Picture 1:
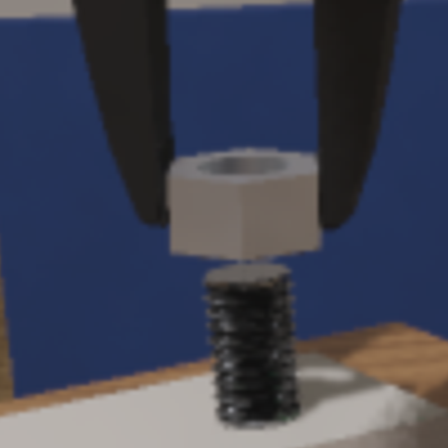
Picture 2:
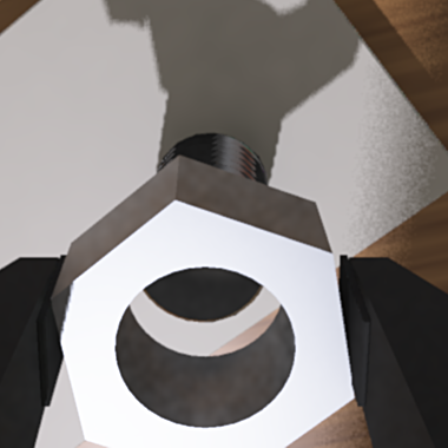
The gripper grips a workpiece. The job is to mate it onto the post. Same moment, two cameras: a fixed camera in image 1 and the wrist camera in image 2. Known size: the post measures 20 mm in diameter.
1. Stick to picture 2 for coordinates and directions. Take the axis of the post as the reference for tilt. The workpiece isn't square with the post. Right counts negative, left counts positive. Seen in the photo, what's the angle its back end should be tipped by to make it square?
3°
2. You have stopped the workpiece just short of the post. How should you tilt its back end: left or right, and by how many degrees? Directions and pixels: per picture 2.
Left, 3°
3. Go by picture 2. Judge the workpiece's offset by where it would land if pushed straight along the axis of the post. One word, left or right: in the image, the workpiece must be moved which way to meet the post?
left
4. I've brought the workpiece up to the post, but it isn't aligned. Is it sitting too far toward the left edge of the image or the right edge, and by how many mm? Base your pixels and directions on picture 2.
The right edge, 1.0 mm
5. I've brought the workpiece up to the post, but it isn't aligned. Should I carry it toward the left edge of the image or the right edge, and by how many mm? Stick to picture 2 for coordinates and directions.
The left edge, 1.0 mm
